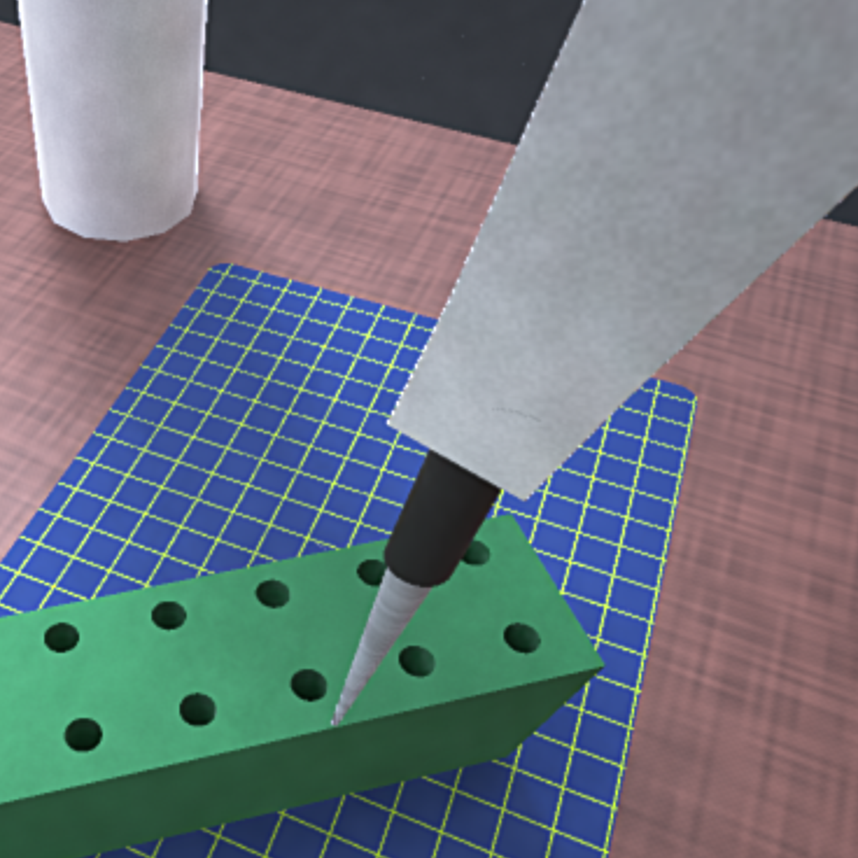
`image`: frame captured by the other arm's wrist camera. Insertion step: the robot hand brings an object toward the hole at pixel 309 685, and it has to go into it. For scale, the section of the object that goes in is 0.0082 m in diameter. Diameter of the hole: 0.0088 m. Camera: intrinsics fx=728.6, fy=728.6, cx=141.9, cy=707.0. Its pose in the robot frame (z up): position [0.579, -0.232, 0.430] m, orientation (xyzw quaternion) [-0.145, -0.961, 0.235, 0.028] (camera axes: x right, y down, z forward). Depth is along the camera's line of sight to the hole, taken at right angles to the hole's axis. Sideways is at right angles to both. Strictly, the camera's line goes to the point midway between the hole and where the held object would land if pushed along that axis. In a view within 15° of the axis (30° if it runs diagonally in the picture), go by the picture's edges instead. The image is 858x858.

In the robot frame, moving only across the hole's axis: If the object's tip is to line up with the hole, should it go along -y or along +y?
-y
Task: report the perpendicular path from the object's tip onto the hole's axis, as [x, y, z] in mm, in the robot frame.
[-0.8, -13.4, 0.0]
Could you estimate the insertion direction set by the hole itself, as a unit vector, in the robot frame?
[0.00, 0.00, -1.00]
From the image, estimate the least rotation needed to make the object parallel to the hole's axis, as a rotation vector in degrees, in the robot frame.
[-3, 3, 0]
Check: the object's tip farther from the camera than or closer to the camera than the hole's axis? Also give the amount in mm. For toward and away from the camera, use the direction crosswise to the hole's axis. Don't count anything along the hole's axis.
Closer, 10 mm
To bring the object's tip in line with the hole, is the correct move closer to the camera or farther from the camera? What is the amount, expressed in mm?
Farther, 10 mm
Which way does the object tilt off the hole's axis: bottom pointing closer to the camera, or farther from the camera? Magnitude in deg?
Closer, 4 deg
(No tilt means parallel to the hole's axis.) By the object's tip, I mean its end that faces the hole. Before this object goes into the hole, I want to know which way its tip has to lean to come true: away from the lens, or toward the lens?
Away from the lens
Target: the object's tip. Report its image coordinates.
(334, 722)
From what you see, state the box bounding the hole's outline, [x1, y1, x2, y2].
[290, 669, 327, 701]
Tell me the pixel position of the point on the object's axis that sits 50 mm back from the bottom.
(414, 569)
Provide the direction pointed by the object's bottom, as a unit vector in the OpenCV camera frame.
[-0.03, 0.51, 0.86]
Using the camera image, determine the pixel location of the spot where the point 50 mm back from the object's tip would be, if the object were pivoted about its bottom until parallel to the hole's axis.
(404, 583)
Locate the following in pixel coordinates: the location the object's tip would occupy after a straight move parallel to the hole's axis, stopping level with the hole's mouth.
(328, 734)
